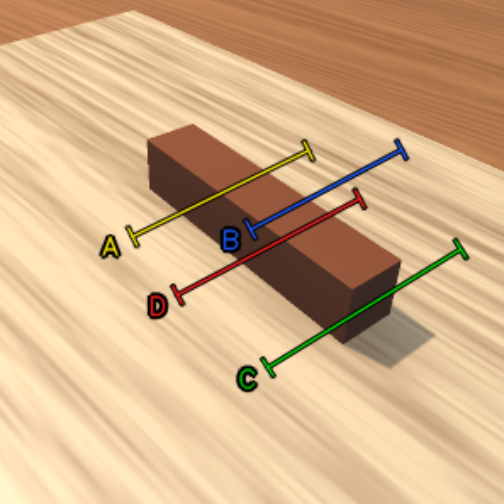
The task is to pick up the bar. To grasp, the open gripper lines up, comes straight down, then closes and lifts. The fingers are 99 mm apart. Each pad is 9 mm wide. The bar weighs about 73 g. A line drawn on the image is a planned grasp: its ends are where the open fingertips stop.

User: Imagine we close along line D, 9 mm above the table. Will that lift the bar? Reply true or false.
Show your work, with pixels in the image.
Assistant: Open fingertips: (177, 294) and (359, 198)
Way in: clear.
The fingers overlap it by 17 mm from their tips.
Width at the pads: 25 mm
Once gripped, the pads press on it head-on.
Weight: about 73 g
Center of mass: (257, 219), 12 mm horizontally from the middle of where it's gripped
The pads can hold that.
Answer: true
